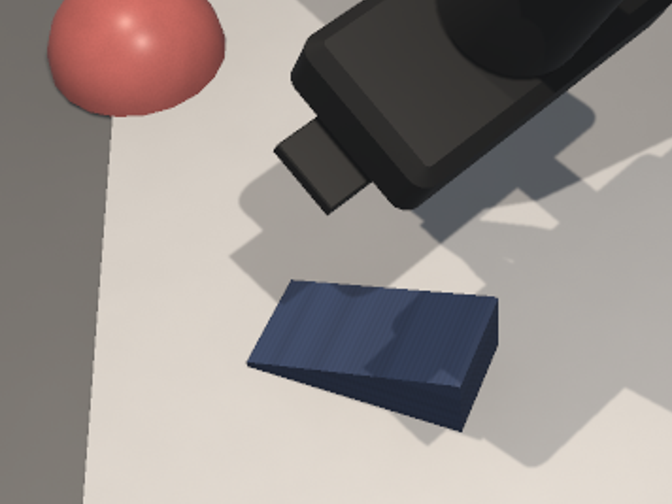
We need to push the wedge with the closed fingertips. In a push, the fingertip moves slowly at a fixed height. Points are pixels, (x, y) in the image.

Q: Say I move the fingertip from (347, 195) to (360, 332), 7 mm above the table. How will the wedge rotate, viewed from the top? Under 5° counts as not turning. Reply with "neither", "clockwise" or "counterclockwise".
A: counterclockwise
